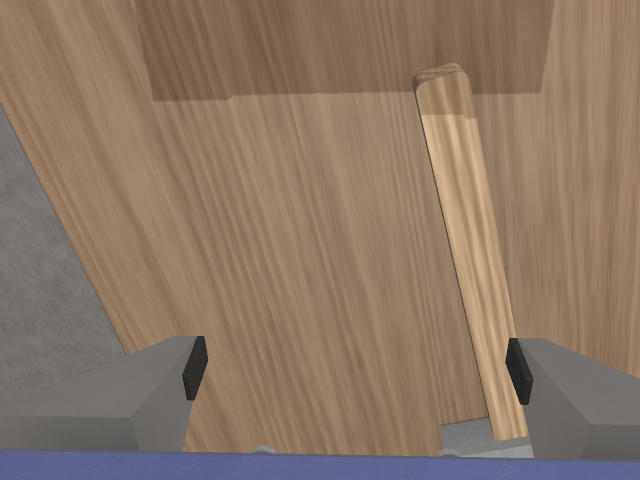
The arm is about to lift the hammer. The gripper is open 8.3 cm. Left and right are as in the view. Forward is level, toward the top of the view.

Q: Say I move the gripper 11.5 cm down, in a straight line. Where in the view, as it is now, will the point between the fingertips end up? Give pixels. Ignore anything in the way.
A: (353, 185)

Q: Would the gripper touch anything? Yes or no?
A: No
